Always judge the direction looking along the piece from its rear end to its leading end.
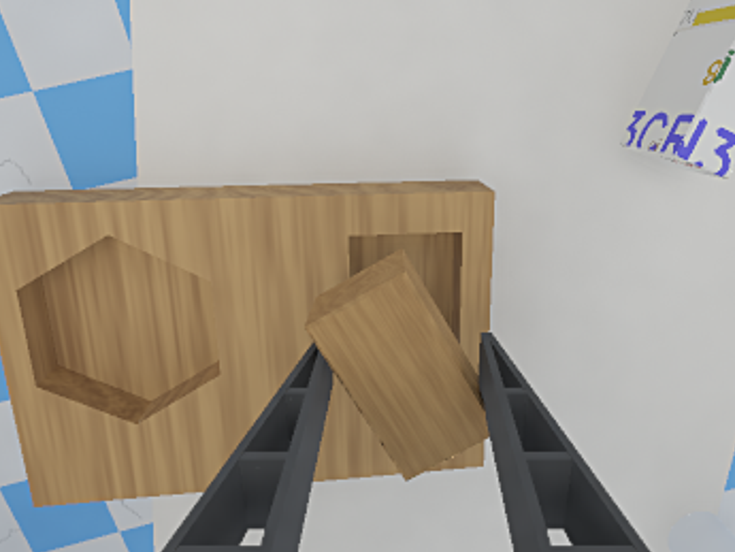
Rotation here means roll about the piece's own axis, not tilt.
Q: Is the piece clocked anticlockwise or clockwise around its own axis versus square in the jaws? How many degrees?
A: anticlockwise, 30°
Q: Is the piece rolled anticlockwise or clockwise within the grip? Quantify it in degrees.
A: anticlockwise, 30°
